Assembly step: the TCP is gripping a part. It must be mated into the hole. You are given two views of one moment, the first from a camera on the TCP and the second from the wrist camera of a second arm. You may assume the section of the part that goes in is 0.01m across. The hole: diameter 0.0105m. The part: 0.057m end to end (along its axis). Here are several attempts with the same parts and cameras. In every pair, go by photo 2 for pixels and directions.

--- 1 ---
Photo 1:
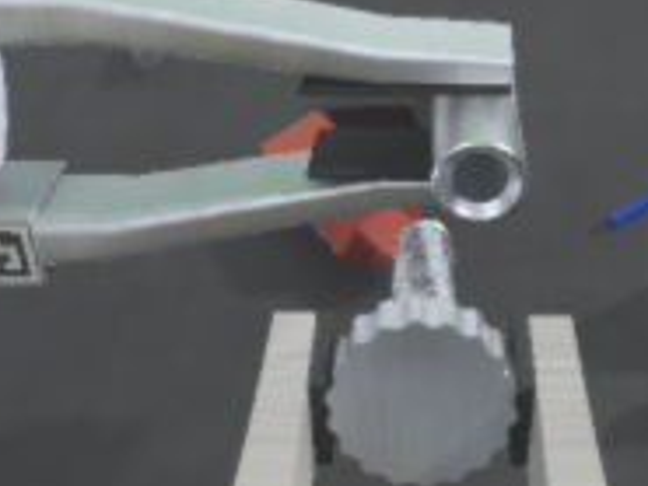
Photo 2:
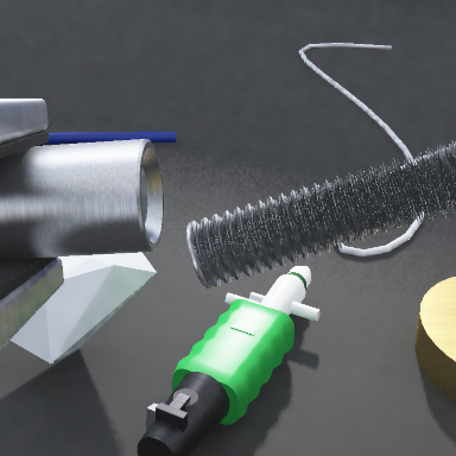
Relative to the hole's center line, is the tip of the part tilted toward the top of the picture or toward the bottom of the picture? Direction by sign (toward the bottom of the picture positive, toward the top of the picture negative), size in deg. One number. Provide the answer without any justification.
14

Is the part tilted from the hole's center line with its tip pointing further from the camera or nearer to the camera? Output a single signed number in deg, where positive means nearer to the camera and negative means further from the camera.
-3

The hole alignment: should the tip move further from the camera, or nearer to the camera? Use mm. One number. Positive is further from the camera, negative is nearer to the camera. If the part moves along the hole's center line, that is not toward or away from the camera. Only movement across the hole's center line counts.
8.4

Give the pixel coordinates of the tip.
(197, 255)

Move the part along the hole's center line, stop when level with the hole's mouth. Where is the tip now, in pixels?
(141, 258)

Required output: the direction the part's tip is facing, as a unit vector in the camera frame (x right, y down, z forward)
[-0.94, 0.31, 0.12]

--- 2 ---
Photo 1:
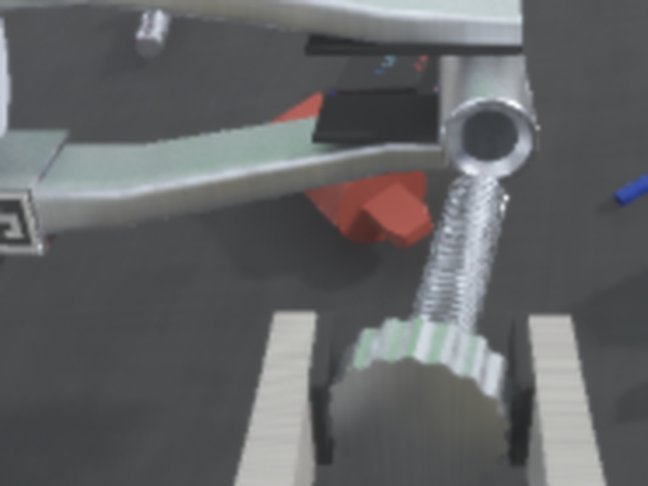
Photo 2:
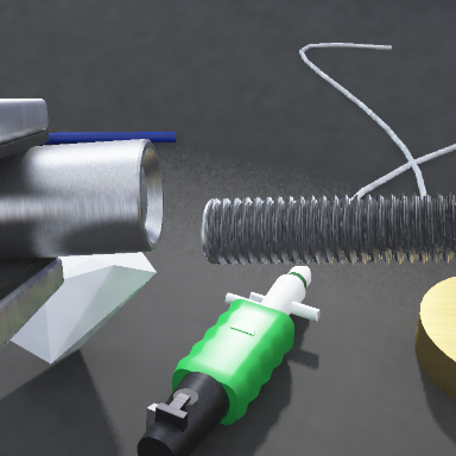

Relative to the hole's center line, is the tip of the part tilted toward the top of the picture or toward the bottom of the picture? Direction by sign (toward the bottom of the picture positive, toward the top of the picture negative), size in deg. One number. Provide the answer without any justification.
-2

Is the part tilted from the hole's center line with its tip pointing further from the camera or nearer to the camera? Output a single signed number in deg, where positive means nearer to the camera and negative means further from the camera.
-10

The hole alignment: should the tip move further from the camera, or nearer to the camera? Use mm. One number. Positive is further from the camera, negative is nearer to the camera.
1.3

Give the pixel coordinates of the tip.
(211, 231)

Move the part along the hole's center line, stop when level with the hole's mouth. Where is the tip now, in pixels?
(152, 234)

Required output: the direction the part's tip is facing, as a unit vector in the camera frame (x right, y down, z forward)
[-0.96, 0.05, 0.28]

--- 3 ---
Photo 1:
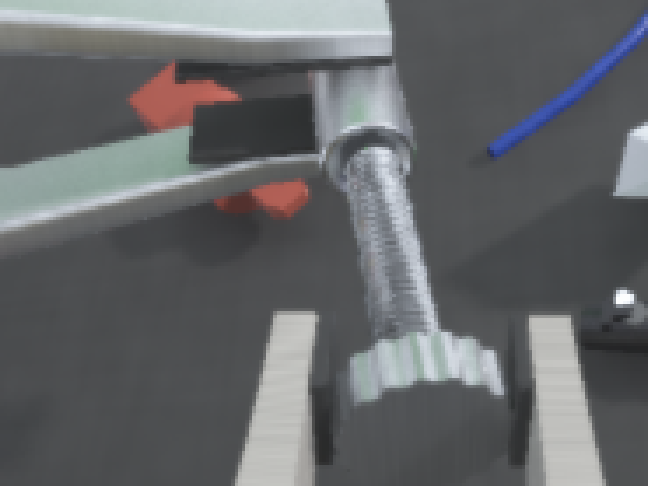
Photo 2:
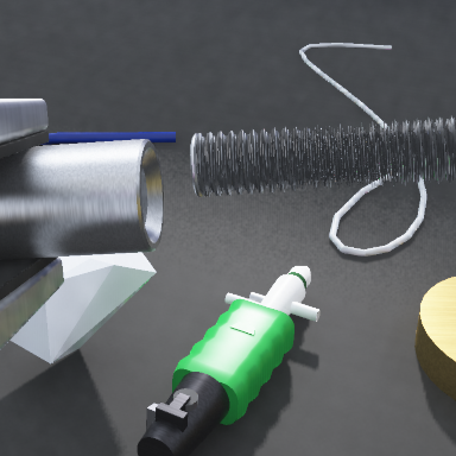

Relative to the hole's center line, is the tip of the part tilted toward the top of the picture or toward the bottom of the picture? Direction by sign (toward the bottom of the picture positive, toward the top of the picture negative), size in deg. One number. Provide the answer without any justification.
0

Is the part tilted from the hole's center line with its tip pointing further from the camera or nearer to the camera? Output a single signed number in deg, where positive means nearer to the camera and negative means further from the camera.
0

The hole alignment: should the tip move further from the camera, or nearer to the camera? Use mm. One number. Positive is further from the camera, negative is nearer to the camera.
0.5

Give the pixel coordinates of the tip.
(195, 165)

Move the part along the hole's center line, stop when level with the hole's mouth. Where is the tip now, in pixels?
(150, 168)

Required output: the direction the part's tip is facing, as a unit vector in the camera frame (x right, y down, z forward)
[-0.99, 0.07, 0.11]
